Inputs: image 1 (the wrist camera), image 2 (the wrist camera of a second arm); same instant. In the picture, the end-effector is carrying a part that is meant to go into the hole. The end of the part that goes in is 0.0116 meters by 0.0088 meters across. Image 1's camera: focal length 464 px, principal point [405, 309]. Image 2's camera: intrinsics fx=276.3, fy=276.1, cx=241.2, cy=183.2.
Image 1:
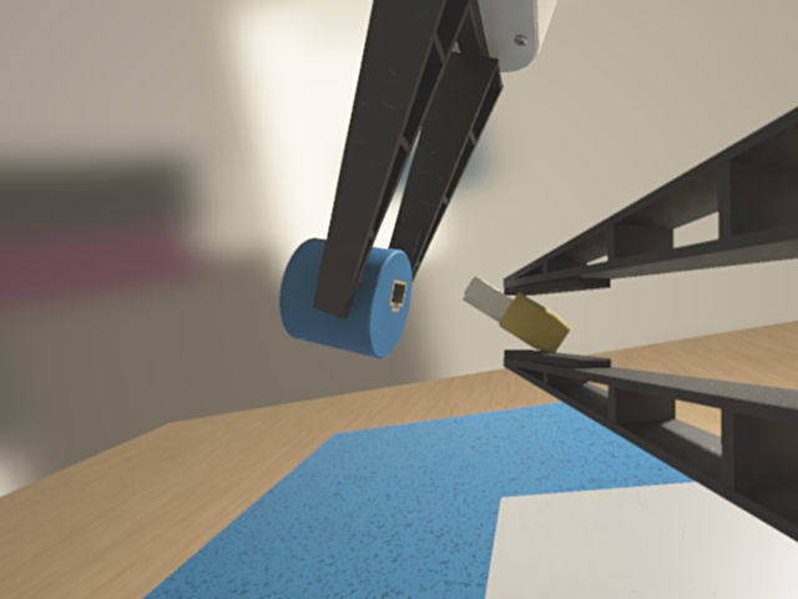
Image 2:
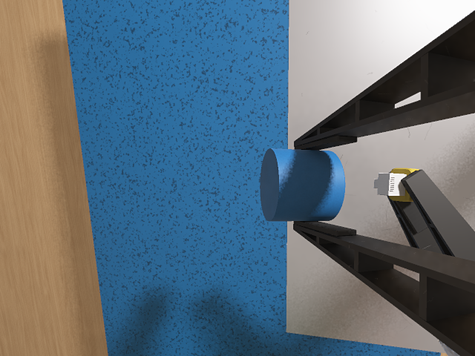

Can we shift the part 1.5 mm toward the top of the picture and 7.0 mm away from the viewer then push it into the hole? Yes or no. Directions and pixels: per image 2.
No. Swing the part's tail end 21 deg toward the viewer, pivoting on its leading end. Then make that move, and push it straight in.

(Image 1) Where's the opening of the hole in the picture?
[398, 293]

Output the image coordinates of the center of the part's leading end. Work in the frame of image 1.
[472, 286]

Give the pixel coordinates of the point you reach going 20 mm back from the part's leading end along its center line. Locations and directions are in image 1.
[524, 317]

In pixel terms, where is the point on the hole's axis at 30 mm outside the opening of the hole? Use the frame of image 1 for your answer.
[481, 309]

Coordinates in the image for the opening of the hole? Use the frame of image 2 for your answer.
[331, 180]

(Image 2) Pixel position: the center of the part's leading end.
[383, 184]

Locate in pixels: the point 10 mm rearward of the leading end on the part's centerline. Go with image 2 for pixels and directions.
[394, 184]

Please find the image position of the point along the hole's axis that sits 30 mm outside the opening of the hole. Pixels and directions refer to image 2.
[382, 181]

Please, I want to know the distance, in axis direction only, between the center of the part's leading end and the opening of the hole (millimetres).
25.6 mm

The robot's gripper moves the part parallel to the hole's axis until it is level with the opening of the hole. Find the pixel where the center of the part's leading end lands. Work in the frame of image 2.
[337, 183]

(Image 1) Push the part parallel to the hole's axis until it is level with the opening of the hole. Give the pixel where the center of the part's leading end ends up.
[400, 273]

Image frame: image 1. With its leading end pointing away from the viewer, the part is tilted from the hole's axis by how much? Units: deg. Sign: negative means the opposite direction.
2

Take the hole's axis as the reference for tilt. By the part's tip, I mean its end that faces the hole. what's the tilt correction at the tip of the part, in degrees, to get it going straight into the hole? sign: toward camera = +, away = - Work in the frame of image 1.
+2°
